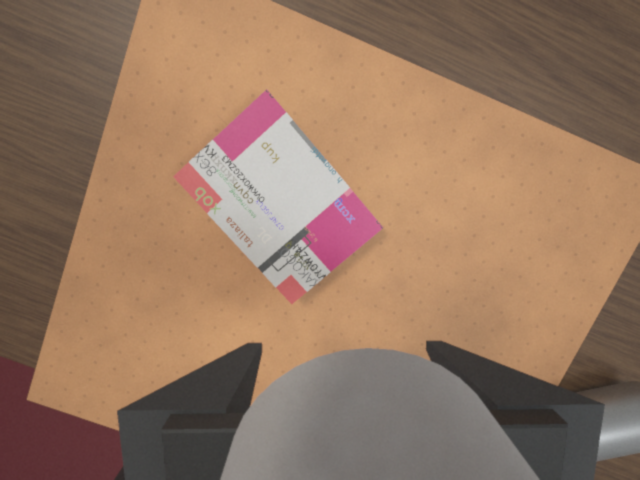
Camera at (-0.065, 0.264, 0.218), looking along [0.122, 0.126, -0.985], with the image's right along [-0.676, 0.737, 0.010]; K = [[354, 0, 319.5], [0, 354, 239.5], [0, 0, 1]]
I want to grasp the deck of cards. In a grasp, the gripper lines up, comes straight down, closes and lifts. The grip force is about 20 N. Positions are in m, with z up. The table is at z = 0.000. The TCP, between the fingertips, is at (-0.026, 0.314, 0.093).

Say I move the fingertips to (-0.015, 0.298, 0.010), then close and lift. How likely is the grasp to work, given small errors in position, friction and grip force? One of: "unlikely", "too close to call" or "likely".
unlikely

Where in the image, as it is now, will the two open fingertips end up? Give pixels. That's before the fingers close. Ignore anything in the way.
(251, 279) and (353, 278)

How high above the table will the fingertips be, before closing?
0.010 m
